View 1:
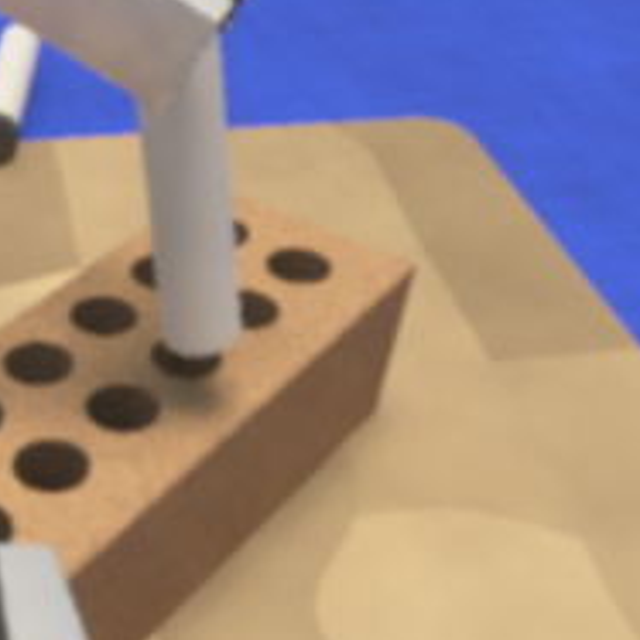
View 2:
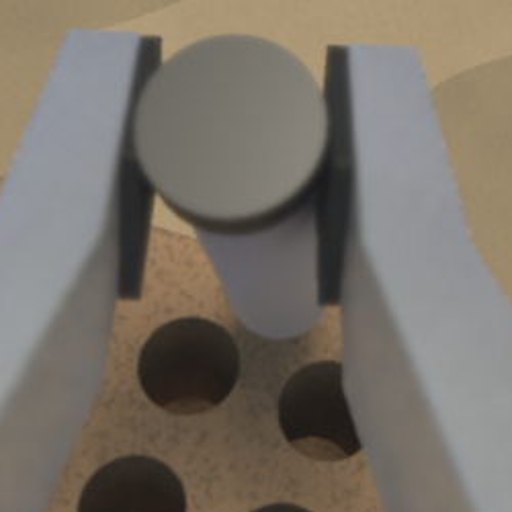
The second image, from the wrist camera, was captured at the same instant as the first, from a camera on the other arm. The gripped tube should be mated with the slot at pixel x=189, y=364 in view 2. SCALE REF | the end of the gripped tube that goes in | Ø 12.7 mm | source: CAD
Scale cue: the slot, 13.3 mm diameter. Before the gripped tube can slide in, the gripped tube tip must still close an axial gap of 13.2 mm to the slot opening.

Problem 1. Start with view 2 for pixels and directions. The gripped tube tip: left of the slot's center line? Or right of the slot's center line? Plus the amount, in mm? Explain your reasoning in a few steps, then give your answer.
Bottom at (281, 288), slot at (189, 364)
Gap along the axis ≈ 13.2 mm
Pushed straight in, it lands at (275, 329)
Its miss has a component of 84.2 px right
Scale that way ≈ 7.63 px/mm
Offset = 84.2 / 7.63 = 11.0 mm
Answer: right, 11.0 mm
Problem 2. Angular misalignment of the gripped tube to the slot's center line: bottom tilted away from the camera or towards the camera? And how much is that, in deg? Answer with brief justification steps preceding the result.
Bottom at (281, 288)
50 mm back along its center line: (250, 186)
If it were straight, that would be at (308, 76)
The difference has a component of 104.9 px towards the camera
At about 9.15 px/mm, that's 104.9 / 9.15 = 11.5 mm
Its back end leans asin(11.5 / 50) = 13° that way, so its bottom points away from the camera
Answer: away, 13°
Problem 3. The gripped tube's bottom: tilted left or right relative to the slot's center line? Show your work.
Bottom at (281, 288)
50 mm back along its center line: (250, 186)
If it were straight, that would be at (308, 76)
The difference has a component of 52.3 px left
At about 10.54 px/mm, that's 52.3 / 10.54 = 5.0 mm
Its back end leans asin(5.0 / 50) = 6° that way, so its bottom points right
Answer: right
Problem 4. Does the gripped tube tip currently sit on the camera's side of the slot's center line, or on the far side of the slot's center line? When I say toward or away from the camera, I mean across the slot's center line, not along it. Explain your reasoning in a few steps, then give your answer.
View 2: bottom at (281, 288), slot at (189, 364)
View 1: bottom at (202, 339), slot at (186, 356)
Let g be the gap along the axis, d the offset away from view 2's camera, and s the offset to the right in view 2
s ≈ 11.0 mm
In view 2 it looks 8.7 mm out along the axis: 0.36 g + 0.93 d - 0.08 s = 8.7
In view 1 it looks 3.0 mm out along the axis: 0.79 g - 0.16 d - 0.59 s = 3.0
Solving: g = 13.1 mm, d = 5.2 mm
Answer: far side
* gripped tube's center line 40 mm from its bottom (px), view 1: (179, 100)
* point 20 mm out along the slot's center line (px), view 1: (197, 263)
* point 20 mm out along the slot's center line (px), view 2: (189, 302)
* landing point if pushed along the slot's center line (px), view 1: (194, 399)
